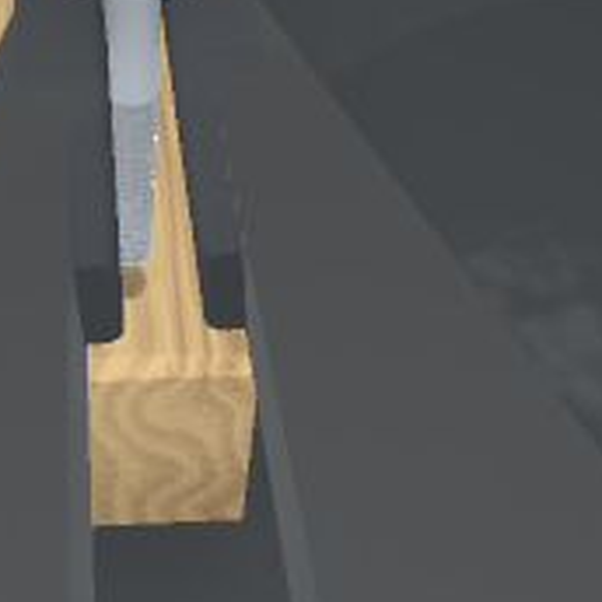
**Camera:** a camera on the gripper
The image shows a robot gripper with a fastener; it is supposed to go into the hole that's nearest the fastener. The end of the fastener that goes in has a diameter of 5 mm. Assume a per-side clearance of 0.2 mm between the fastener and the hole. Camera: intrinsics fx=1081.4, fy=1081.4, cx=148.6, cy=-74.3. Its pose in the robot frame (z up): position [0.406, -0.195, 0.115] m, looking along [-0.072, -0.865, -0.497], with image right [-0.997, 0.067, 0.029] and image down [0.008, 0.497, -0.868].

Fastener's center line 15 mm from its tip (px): [129, 126]
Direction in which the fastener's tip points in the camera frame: [-0.03, 0.87, 0.50]
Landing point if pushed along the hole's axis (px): [124, 332]
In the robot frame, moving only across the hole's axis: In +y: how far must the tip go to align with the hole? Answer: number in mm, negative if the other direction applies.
-8.0
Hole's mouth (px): [121, 271]
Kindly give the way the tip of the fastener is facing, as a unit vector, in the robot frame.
[0.00, 0.00, -1.00]
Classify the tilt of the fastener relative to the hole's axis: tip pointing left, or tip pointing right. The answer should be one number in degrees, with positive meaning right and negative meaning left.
0
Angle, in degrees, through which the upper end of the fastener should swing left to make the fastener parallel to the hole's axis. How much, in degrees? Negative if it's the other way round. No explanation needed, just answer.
0
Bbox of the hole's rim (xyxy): [95, 252, 146, 291]
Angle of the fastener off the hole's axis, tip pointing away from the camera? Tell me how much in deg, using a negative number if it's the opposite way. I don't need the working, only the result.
0
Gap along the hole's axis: 11.8 mm
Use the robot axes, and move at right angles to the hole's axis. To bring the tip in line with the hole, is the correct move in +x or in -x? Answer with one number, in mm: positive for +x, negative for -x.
0.0
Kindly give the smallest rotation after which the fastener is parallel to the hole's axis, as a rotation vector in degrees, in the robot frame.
[0, 0, 0]
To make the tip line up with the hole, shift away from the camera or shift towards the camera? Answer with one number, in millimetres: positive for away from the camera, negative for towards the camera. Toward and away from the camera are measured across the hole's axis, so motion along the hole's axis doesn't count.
8.0
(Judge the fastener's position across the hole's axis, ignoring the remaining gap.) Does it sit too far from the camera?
No.
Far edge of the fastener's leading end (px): [126, 229]
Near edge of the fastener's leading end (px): [126, 268]
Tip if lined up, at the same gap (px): [123, 189]
